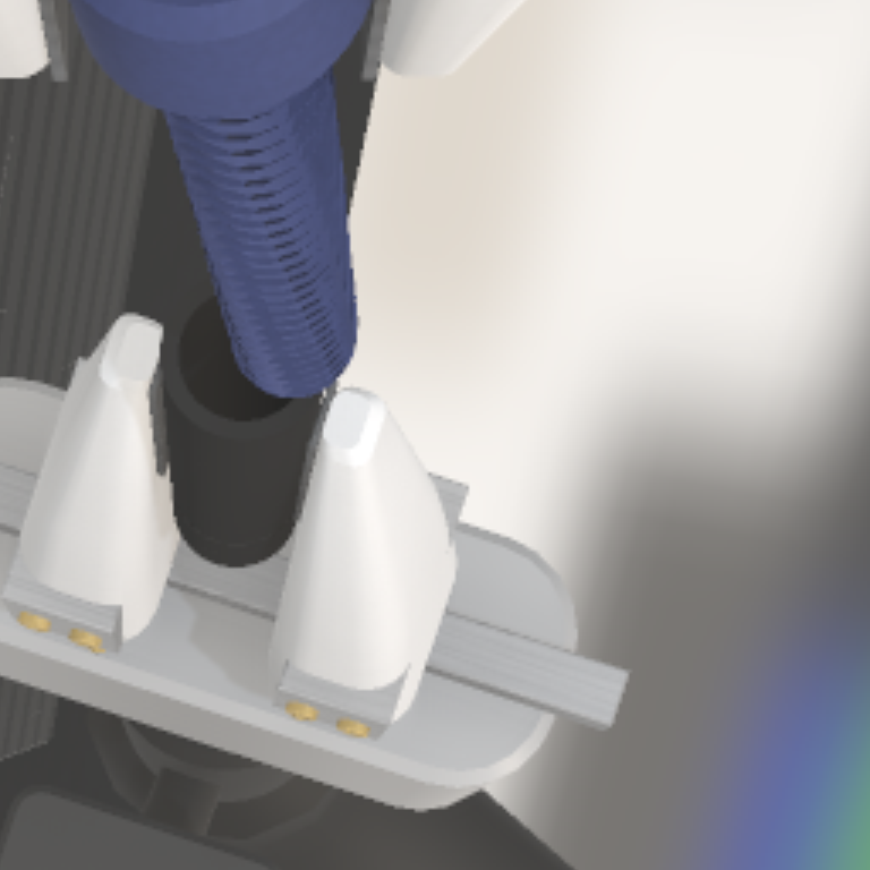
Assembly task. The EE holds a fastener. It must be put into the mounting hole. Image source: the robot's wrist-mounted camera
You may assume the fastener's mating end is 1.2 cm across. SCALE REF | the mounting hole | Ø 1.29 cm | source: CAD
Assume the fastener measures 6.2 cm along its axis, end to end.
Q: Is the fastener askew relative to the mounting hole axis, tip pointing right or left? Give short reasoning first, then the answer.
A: Tip at x=295, y=339
30 mm back along its center line: x=263, y=173
If it were straight, that would be at x=318, y=180
The difference has a component of 54.9 px left
At about 13.35 px/mm, that's 54.9 / 13.35 = 4.1 mm
Its tail end leans asin(4.1 / 30) = 8° that way, so its tip points right
Final answer: right
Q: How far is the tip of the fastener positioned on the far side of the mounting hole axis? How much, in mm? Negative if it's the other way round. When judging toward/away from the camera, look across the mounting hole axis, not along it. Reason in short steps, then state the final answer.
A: Tip at x=295, y=339, mounting hole at x=244, y=354
Gap along the axis ≈ 3.5 mm
Pushed straight in, it lands at x=293, y=353
Its miss has a component of 5.7 px away from the camera
Scale that way ≈ 10.32 px/mm
Offset = 5.7 / 10.32 = 0.6 mm
Final answer: 0.6
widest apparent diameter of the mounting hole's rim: 133 px
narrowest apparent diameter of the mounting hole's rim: 131 px
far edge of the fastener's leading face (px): x=301, y=279
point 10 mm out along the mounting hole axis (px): x=246, y=312
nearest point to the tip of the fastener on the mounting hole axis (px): x=245, y=340
